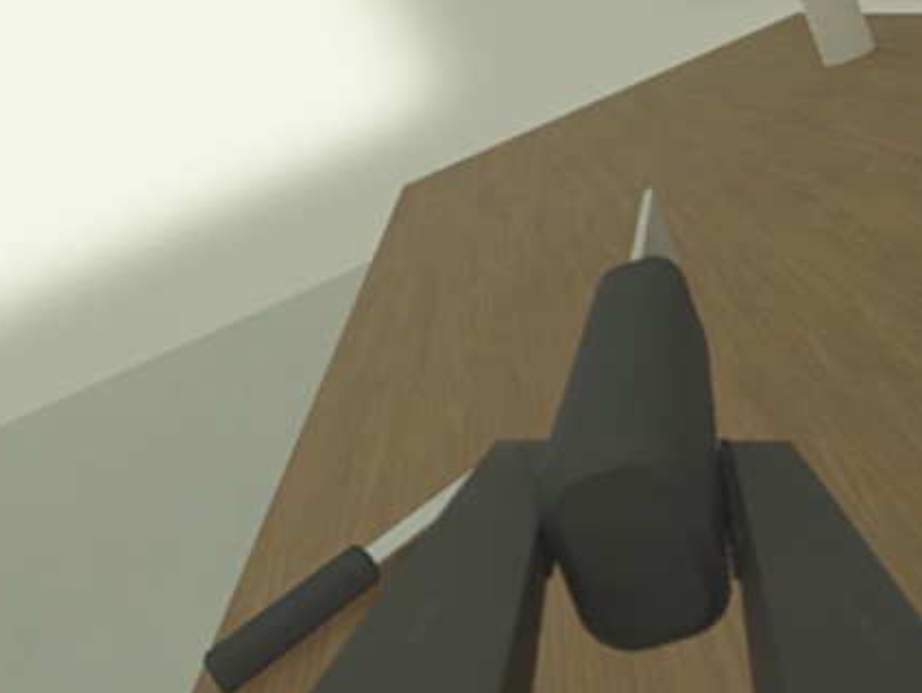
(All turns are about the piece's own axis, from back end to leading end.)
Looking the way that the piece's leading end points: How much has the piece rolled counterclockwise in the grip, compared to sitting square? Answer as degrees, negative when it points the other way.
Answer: 20

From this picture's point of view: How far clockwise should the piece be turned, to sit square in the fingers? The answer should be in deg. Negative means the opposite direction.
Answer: 20
